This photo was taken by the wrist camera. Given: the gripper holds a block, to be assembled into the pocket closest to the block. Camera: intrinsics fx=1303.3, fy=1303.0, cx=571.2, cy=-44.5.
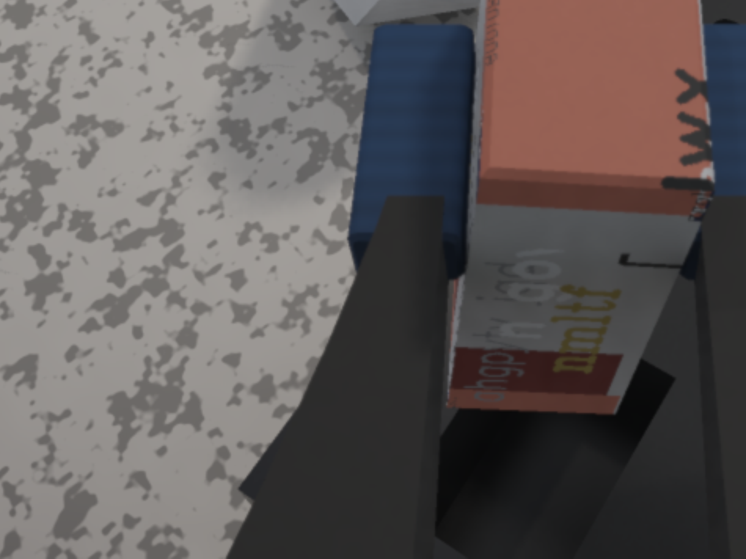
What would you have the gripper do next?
Swing the block's back end 10° to the left and 3° away from the viewer, pivoting on its bottom. Twist it 32° clockwise, as seen from its back end. Move the block 3 mm to the left and 3 mm toward the viewer. Then guide it straight in.
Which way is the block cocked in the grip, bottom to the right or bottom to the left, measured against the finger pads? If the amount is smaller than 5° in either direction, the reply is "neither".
left
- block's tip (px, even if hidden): (533, 286)
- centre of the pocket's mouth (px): (538, 441)
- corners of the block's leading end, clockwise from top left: (465, 174), (604, 182), (608, 409), (453, 403)
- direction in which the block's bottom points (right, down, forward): [-0.12, 0.61, 0.78]
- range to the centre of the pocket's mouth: 18.4 cm
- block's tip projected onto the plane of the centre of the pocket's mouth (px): (556, 413)
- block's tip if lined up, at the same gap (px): (510, 318)
